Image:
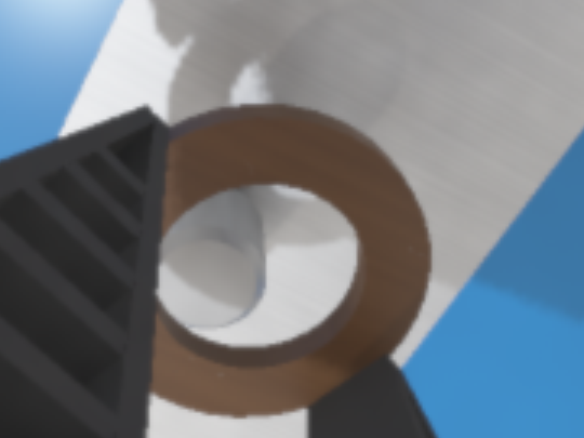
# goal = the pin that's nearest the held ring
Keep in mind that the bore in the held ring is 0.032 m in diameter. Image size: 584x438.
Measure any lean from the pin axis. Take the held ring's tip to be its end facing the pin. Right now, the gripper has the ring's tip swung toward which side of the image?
Left
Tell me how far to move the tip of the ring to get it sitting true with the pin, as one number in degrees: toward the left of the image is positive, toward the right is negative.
-4°
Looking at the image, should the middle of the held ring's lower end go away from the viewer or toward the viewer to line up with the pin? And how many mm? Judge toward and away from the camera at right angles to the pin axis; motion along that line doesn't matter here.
away, 17.3 mm
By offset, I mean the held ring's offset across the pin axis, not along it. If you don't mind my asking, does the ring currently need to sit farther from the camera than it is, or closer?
farther
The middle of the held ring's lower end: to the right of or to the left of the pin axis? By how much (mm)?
right, 8.2 mm
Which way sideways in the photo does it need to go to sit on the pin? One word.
left
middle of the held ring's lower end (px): (255, 261)
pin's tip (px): (206, 284)
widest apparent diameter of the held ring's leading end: 338 px
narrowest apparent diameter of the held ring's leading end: 289 px
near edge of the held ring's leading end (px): (258, 102)
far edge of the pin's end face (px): (206, 326)
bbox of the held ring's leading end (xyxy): [83, 102, 420, 394]
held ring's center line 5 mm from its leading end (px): (258, 279)
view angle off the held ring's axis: 32°
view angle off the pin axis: 31°
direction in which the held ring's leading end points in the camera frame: [-0.10, -0.47, 0.88]
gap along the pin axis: 21.8 mm
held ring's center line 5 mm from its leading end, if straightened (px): (256, 278)
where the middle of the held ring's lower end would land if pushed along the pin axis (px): (252, 200)
